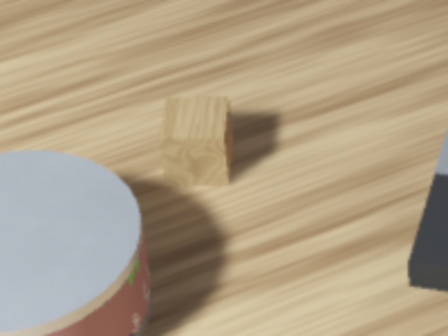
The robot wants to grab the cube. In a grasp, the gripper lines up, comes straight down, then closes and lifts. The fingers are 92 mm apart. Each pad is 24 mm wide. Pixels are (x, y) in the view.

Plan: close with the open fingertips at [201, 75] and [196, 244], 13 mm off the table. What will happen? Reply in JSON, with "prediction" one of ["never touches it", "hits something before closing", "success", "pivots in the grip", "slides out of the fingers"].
{"prediction": "success"}
